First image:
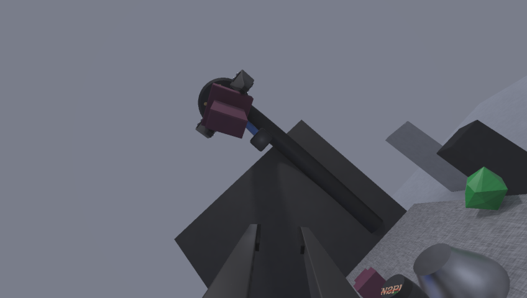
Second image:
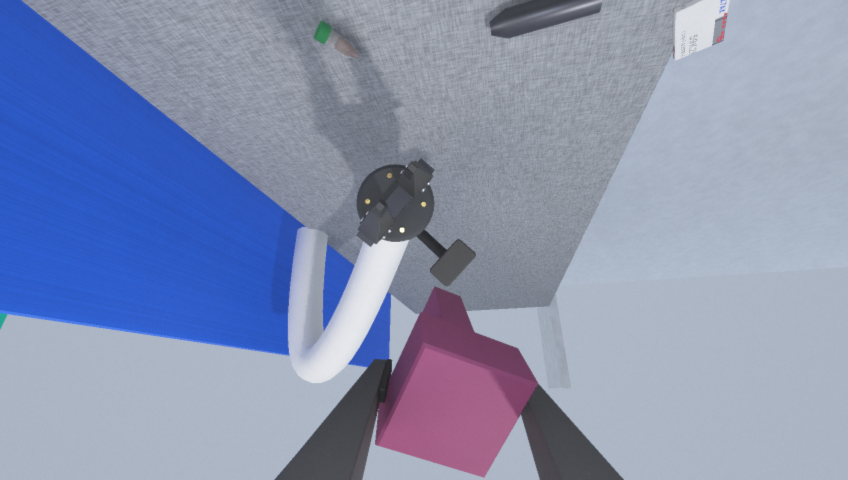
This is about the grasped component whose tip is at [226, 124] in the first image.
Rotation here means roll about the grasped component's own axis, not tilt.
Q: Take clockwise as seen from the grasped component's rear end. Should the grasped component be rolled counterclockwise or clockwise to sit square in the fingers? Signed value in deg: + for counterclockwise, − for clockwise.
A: 21
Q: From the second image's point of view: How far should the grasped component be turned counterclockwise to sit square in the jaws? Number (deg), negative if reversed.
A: 21
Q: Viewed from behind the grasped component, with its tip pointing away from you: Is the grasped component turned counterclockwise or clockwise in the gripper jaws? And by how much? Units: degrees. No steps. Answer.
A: clockwise, 21 deg
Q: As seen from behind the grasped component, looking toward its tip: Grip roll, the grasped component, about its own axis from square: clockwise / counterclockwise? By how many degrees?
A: clockwise, 21 deg
